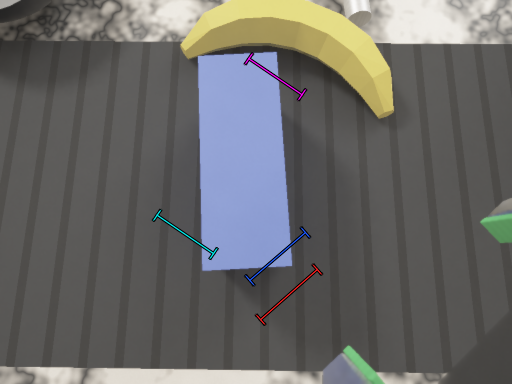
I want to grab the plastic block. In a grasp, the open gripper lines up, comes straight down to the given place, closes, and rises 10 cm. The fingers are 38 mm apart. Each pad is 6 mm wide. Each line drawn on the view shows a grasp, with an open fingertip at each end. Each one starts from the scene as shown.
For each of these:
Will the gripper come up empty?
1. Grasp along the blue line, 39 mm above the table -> Yes
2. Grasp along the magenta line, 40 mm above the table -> Yes
